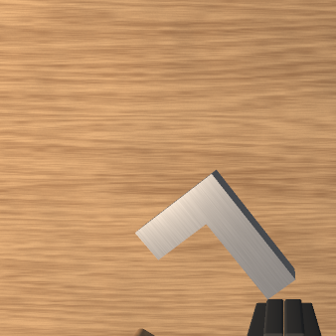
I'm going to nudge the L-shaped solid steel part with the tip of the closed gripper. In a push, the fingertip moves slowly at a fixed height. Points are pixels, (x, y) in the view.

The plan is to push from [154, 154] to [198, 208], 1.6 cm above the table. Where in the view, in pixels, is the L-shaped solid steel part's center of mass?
[220, 231]

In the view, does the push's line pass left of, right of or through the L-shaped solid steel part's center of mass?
Through it

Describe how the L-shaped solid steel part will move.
It slides along with almost no turn.
